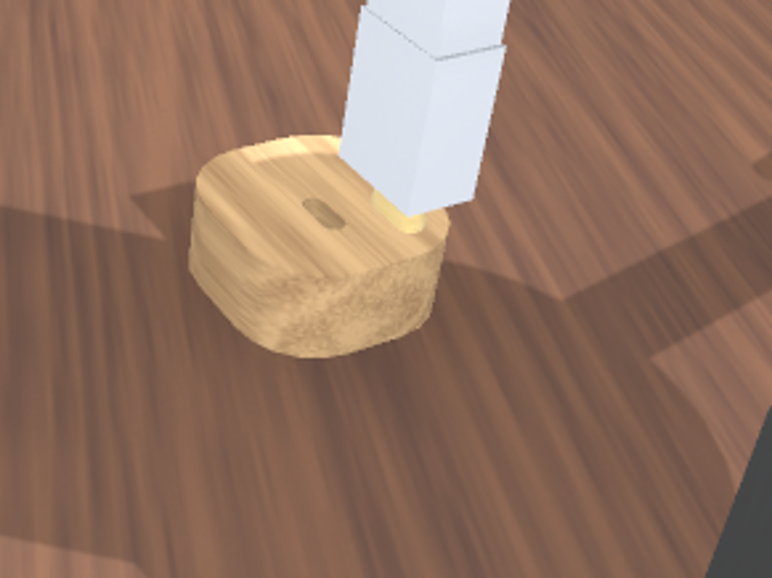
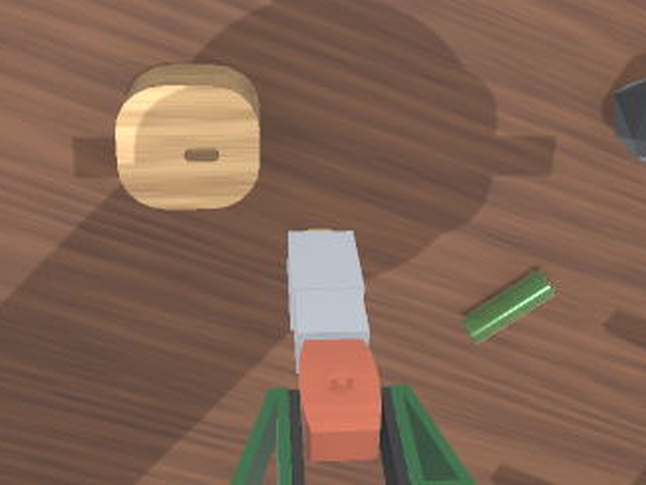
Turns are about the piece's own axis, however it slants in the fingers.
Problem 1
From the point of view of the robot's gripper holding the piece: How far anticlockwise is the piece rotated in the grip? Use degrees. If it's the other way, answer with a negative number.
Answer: 0
